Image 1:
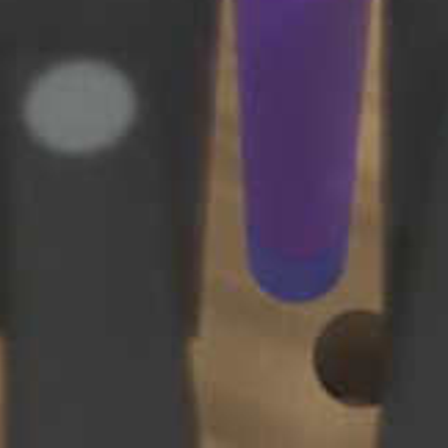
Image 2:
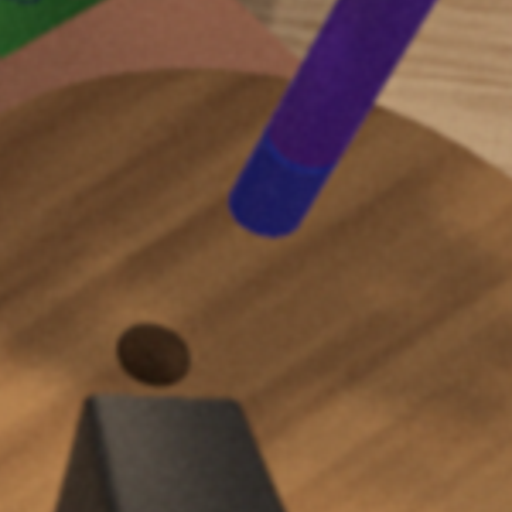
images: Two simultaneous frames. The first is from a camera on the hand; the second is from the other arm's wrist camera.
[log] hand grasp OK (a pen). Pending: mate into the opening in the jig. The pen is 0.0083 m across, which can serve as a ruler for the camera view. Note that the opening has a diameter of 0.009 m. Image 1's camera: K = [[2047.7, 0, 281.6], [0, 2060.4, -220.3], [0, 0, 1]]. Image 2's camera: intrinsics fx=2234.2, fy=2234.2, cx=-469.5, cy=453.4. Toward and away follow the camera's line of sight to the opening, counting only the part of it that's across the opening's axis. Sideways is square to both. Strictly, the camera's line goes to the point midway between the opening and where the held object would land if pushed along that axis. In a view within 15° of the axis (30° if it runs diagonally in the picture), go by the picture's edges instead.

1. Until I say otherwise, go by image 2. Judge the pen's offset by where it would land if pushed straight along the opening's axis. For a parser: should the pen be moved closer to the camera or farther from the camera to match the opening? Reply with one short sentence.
It should be moved closer to the camera.

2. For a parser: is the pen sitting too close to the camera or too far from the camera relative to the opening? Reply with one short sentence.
It is too far from the camera.

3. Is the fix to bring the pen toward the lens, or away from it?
Toward the lens, 6.2 mm.

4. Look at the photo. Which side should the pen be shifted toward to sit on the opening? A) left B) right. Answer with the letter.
A

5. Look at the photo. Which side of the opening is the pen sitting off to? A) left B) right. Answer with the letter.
B
